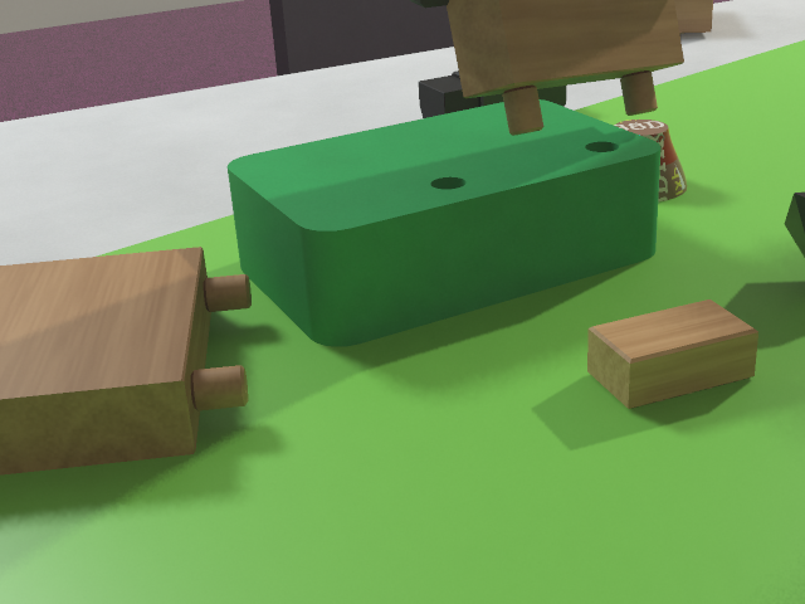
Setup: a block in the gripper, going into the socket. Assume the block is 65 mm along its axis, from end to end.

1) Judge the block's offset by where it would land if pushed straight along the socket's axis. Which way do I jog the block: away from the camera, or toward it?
toward

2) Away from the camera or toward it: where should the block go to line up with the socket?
Toward it

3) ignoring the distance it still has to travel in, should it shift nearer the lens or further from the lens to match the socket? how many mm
nearer the lens, 9 mm

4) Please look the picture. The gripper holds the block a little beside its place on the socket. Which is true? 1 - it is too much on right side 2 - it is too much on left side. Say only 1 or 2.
1

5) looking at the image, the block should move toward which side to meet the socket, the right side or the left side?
the left side

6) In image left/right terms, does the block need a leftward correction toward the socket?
Yes

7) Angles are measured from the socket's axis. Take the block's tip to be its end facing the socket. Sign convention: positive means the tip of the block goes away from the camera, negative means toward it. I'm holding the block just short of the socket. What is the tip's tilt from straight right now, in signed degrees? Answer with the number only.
-19

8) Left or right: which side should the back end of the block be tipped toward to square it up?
Right
